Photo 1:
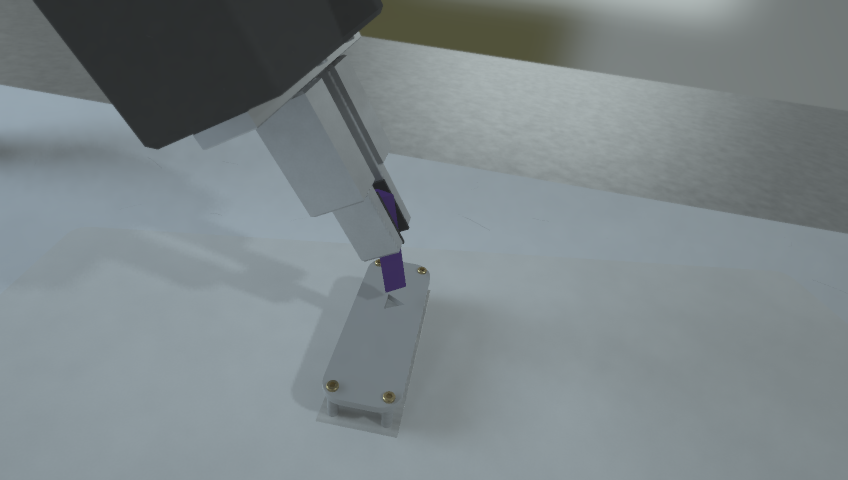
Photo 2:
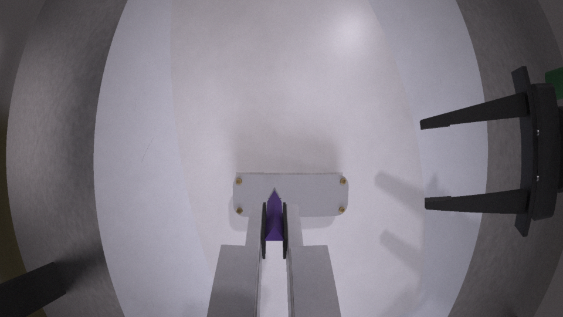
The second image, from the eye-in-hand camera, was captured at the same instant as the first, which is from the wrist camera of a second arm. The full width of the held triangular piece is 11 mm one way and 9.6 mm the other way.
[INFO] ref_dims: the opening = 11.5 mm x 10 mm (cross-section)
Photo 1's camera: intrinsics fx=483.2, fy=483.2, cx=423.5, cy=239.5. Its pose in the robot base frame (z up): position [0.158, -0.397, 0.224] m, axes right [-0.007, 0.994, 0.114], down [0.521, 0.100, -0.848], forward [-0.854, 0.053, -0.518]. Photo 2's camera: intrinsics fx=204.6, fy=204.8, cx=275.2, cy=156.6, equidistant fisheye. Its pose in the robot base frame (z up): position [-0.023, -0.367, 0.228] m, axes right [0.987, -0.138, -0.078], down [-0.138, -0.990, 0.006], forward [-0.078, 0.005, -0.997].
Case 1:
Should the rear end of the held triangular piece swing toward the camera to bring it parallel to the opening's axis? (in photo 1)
yes
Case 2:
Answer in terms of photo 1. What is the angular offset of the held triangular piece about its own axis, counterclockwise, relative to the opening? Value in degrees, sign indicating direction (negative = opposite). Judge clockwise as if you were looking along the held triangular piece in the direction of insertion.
0.0
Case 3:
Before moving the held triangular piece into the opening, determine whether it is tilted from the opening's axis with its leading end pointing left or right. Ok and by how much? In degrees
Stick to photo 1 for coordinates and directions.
right, 10.6 deg
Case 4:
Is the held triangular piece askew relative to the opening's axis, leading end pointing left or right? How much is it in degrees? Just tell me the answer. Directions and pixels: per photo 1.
right, 10.6 deg
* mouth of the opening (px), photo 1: (392,302)
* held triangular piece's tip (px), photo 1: (394,286)
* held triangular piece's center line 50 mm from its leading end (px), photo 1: (380,201)
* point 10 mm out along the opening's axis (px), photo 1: (393,288)
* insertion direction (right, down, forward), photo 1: [-0.10, 0.80, 0.59]
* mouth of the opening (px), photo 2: (274,194)
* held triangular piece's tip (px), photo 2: (274,197)
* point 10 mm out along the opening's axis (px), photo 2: (274,197)
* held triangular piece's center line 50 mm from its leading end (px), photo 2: (274,232)
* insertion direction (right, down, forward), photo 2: [0.00, -0.01, 1.00]
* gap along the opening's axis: 1.14 cm
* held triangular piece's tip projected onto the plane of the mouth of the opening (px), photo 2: (274,194)
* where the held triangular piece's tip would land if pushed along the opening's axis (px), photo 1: (392,302)
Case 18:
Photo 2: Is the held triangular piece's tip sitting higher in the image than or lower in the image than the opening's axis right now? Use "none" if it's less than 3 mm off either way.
none
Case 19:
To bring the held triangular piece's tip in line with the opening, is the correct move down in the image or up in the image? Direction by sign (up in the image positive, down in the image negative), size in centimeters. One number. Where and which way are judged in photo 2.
-0.01
